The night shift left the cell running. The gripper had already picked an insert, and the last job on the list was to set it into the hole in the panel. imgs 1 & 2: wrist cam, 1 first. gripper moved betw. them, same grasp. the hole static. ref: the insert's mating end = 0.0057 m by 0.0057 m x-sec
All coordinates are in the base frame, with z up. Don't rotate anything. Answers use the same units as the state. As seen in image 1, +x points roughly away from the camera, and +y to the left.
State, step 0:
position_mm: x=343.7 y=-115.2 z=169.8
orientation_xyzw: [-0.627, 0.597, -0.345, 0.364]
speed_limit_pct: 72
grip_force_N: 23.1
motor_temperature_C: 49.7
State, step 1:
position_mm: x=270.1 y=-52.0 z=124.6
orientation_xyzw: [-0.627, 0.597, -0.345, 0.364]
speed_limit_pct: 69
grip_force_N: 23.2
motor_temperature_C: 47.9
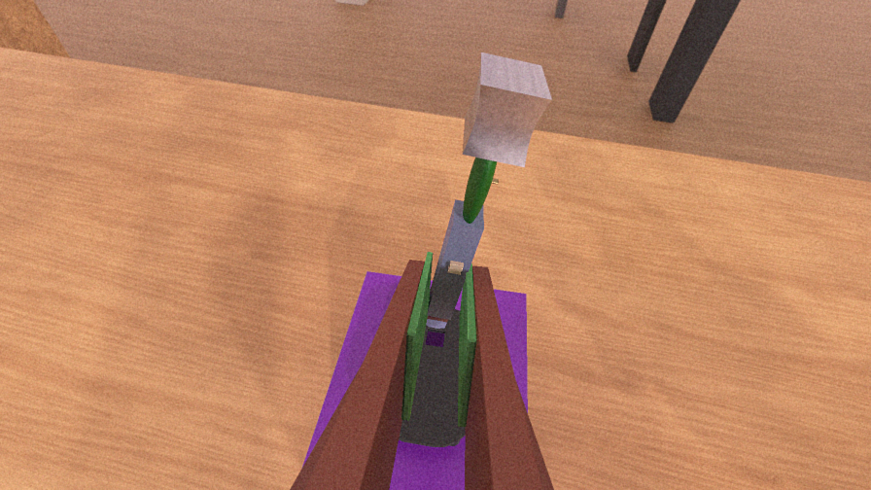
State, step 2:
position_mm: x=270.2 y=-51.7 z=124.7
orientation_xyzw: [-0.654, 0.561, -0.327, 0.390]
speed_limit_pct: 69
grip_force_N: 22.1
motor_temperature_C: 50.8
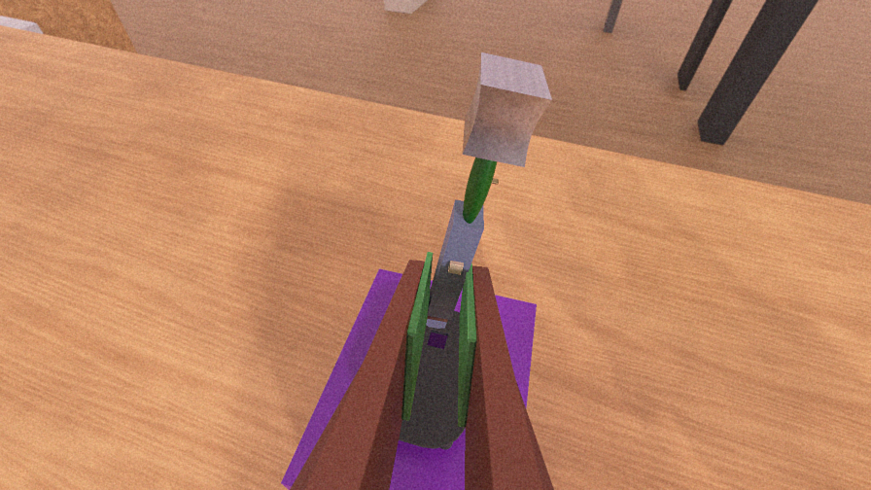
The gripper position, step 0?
x=343.7 y=-115.2 z=169.8

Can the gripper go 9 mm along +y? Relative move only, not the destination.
x=0.0 y=9.0 z=0.0
